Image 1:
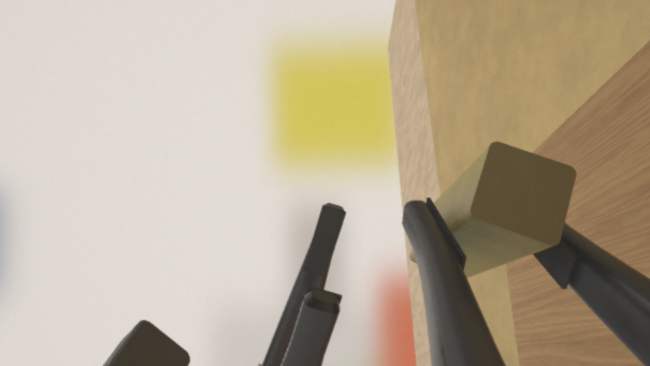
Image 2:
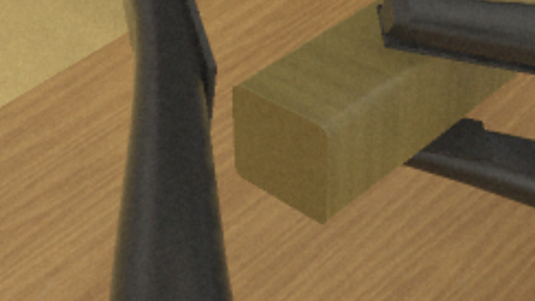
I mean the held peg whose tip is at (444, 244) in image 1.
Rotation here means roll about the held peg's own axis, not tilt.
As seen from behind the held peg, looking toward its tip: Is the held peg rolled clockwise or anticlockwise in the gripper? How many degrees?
clockwise, 22.9°
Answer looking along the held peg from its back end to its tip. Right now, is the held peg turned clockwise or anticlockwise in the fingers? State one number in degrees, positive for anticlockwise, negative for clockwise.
-22.9
